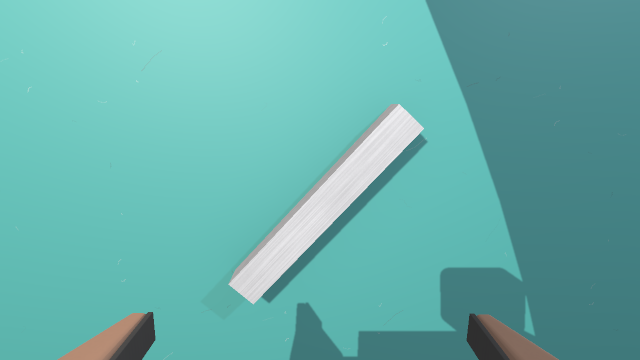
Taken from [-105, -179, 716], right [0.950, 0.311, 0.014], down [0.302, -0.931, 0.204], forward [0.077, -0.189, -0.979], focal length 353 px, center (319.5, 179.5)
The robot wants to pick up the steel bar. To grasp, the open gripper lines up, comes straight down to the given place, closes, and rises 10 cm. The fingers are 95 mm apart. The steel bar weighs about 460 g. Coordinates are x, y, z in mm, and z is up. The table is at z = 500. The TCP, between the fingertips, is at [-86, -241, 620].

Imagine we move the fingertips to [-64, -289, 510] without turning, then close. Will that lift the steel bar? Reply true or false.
false

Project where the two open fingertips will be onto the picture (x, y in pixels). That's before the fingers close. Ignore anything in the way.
[248, 294] and [397, 294]

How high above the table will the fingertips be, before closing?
10 mm

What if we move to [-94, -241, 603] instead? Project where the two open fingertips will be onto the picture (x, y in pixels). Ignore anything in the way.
[152, 289] and [425, 291]

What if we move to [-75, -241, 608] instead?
[202, 312] and [481, 313]
